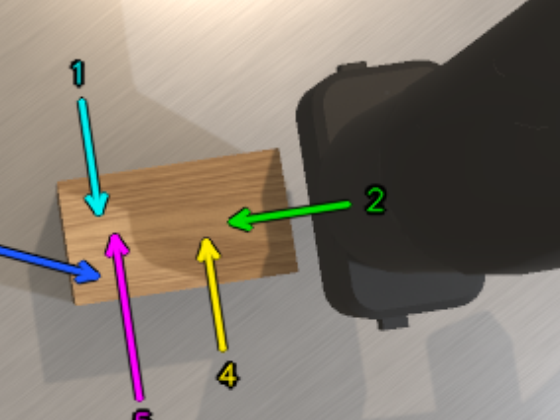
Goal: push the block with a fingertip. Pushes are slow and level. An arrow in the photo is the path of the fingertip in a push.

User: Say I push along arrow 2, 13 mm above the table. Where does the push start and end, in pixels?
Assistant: From (347, 204) to (232, 221)

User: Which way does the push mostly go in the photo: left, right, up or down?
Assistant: left

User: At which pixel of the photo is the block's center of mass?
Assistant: (169, 230)

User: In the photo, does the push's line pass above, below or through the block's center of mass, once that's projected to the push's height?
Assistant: Through it

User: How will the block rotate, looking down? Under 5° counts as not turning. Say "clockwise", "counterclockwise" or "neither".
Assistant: neither
